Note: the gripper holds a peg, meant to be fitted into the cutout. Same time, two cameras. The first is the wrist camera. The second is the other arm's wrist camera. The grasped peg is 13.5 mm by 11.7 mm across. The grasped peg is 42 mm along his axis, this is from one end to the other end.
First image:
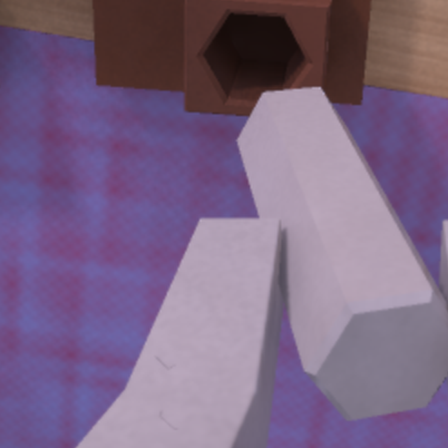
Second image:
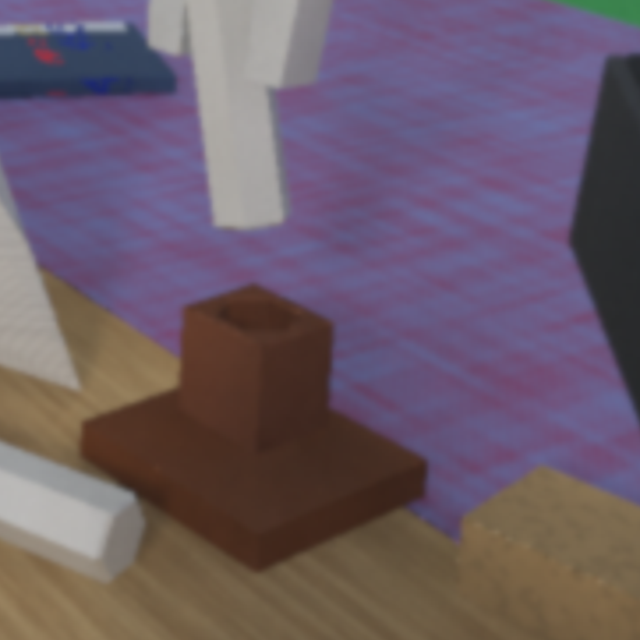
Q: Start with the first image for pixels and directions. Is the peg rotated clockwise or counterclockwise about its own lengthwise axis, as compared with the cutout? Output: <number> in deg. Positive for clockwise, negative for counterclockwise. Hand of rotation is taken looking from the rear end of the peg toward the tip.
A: -4.7
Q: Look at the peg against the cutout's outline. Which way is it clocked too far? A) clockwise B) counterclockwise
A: B
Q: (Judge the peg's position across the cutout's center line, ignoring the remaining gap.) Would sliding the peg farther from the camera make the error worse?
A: Yes
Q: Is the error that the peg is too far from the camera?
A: Yes
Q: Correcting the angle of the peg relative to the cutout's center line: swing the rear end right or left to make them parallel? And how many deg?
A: left, 14.3°
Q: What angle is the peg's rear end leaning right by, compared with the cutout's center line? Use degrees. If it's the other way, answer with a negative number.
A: 14.3
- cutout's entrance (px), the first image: (255, 60)
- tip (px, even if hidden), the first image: (292, 132)
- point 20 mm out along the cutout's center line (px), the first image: (235, 123)
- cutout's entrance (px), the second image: (258, 312)
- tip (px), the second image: (253, 222)
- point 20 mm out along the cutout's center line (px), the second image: (264, 199)
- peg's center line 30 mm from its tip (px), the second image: (230, 46)
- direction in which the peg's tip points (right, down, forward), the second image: [0.13, 0.99, 0.03]
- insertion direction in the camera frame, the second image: [-0.02, 0.97, 0.23]
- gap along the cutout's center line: 13 mm
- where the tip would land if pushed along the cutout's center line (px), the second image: (249, 294)
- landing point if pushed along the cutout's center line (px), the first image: (298, 91)
